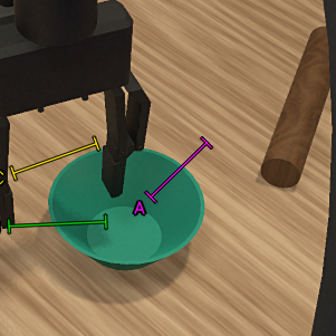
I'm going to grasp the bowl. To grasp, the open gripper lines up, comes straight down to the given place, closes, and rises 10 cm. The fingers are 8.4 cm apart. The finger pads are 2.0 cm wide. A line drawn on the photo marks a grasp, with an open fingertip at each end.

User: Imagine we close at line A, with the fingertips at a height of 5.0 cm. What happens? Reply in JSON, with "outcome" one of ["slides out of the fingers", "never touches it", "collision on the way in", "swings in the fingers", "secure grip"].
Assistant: {"outcome": "never touches it"}
